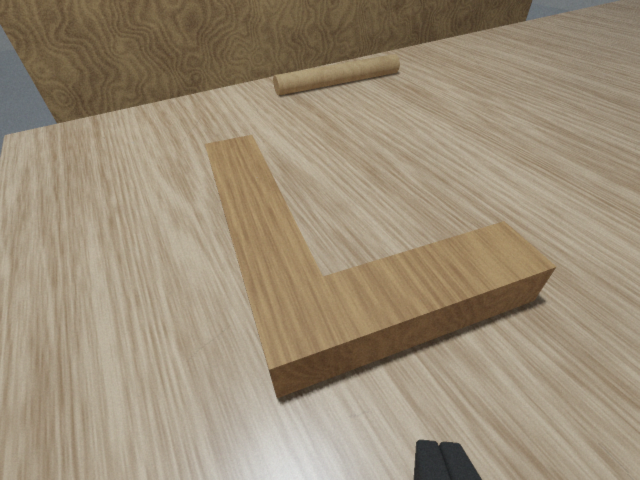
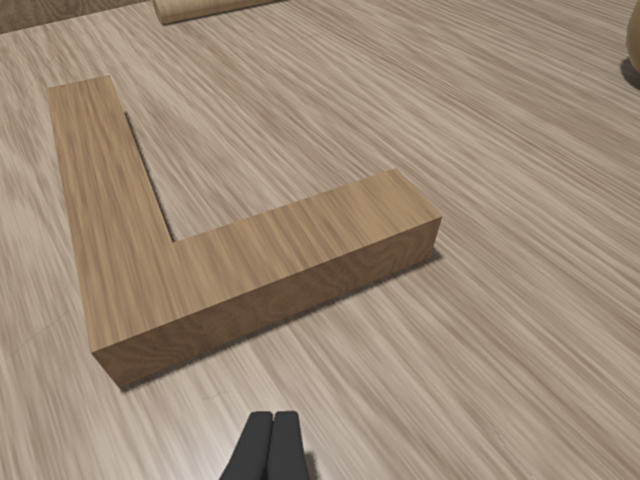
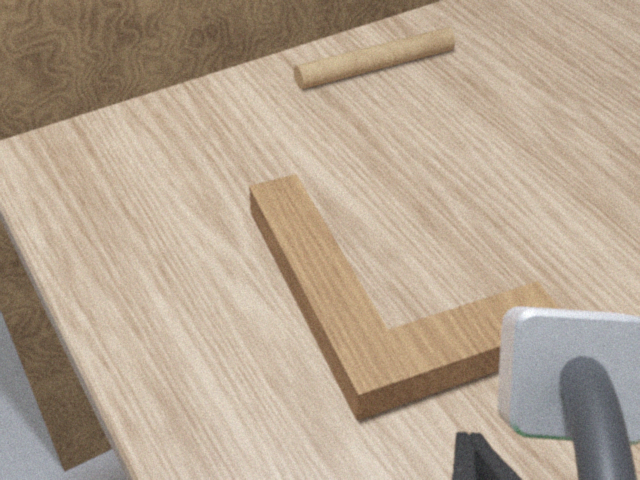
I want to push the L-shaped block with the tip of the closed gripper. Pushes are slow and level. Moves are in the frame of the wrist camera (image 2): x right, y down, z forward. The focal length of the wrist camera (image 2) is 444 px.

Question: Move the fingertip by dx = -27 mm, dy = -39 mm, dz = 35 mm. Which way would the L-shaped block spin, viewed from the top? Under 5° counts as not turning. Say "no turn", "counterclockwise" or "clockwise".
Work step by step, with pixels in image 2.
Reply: The push goes from (275, 450) to (203, 278).
In image 2, it goes mostly up.
The center of mass is at (179, 213). Projected to the push's height, it's at (178, 208).
The push's line passes through the center of mass.
Pushing up, through the center of mass, slides it with almost no turn.
Answer: no turn
